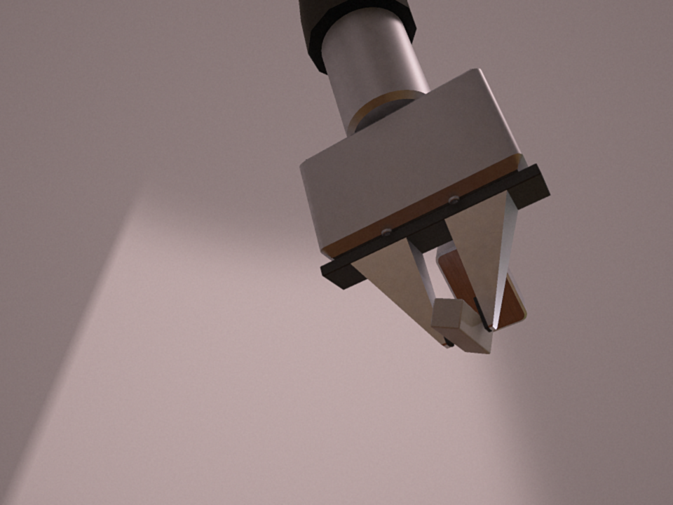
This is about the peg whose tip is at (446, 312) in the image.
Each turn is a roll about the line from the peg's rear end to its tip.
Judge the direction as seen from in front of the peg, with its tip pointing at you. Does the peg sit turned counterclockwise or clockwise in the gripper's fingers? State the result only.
clockwise

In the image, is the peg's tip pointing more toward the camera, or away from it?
toward

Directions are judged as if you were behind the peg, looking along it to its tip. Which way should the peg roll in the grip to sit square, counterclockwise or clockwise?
clockwise

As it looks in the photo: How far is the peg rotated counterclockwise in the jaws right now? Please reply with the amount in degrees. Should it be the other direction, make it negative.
-27
